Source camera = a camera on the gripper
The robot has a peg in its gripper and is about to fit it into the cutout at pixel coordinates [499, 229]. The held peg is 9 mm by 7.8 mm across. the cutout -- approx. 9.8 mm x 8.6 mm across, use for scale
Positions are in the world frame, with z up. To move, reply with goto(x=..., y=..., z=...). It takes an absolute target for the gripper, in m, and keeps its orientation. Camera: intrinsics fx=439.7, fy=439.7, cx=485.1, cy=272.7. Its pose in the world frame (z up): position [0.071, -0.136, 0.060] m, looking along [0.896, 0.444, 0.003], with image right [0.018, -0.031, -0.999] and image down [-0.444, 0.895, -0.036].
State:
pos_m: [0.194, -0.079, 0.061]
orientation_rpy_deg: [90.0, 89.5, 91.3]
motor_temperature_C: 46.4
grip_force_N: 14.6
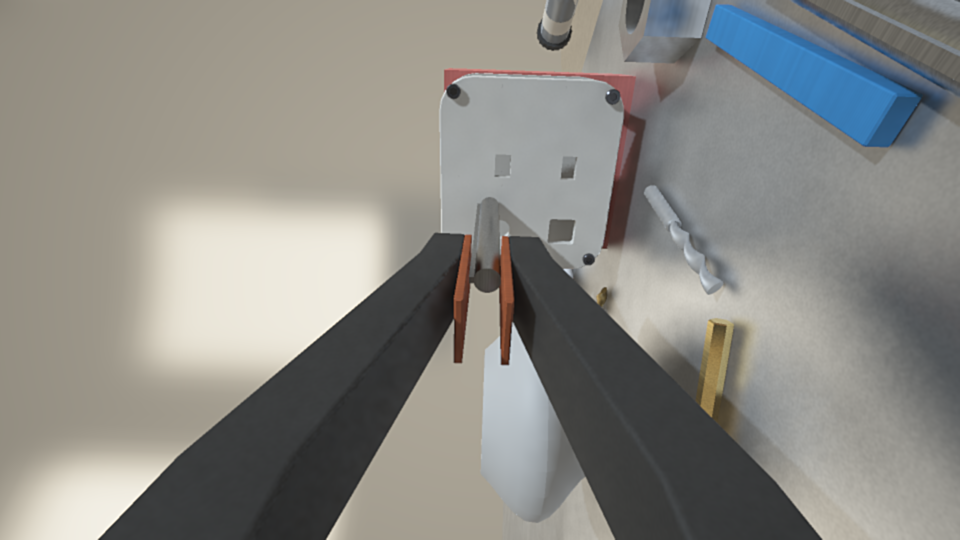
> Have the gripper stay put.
goto(x=0.194, y=-0.079, z=0.061)
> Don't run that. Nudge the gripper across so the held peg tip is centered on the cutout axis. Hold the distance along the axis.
goto(x=0.194, y=-0.068, z=0.056)
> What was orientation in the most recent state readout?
[90.0, 89.5, 91.3]
